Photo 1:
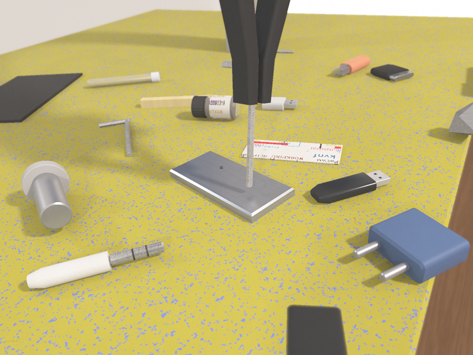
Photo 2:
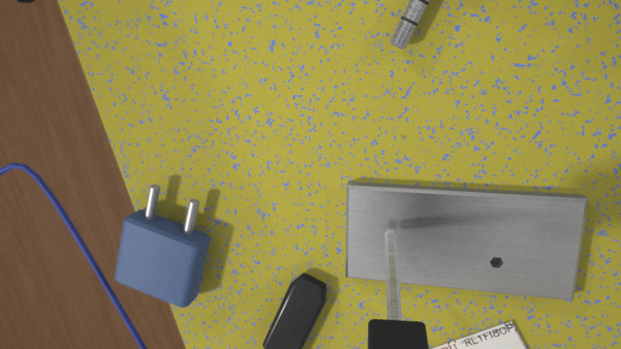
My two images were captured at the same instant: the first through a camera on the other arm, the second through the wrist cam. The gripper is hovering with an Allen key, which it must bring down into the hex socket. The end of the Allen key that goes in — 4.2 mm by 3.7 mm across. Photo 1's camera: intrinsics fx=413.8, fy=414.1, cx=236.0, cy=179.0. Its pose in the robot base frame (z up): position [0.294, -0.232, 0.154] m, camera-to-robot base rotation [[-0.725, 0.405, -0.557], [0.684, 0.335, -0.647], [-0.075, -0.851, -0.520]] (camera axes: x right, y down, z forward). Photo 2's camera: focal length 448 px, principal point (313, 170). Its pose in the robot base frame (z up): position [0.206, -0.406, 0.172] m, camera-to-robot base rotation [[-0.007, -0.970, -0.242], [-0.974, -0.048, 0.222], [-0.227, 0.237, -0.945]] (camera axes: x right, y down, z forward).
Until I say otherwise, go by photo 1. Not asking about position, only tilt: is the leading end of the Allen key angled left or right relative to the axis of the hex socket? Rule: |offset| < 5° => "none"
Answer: left

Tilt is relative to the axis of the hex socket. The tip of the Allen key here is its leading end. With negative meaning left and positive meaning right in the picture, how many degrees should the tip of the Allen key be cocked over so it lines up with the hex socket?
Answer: 6°

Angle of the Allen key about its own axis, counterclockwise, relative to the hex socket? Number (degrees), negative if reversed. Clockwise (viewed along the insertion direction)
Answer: 0

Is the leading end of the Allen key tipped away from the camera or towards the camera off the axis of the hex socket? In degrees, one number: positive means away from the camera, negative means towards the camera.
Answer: -13

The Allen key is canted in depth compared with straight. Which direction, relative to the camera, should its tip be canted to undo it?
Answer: Away from the camera

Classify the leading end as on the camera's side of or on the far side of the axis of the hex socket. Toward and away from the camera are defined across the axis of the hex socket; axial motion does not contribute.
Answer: camera's side

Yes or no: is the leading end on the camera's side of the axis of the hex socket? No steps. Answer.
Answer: yes
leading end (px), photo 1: (249, 186)
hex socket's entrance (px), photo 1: (221, 167)
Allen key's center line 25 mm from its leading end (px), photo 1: (250, 148)
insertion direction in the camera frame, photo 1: [0.08, 0.85, 0.52]
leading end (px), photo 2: (390, 232)
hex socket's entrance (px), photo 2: (496, 262)
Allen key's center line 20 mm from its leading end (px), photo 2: (391, 266)
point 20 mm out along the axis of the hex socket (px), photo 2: (506, 288)
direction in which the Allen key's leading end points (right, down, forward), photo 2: [0.12, -0.45, 0.88]
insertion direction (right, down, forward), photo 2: [0.23, -0.24, 0.94]
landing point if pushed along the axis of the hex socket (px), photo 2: (391, 228)
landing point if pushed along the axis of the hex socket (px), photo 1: (249, 193)

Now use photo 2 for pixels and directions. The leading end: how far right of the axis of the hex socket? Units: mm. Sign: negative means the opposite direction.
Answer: -37.2

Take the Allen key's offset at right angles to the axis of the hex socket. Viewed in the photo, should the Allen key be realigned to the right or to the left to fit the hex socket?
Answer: Right
